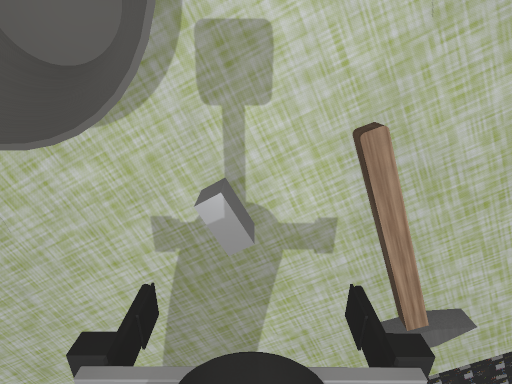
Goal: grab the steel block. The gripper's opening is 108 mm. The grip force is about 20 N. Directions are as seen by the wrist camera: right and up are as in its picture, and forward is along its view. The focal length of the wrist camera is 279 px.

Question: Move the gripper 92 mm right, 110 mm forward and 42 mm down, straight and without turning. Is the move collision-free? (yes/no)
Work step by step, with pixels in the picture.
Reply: Path of the gripper's tip: (252, 299) to (349, 298)
Height above the table: 85 mm to 0 mm
After 121 mm, a finger hits the hammer at (401, 289).
Answer: no
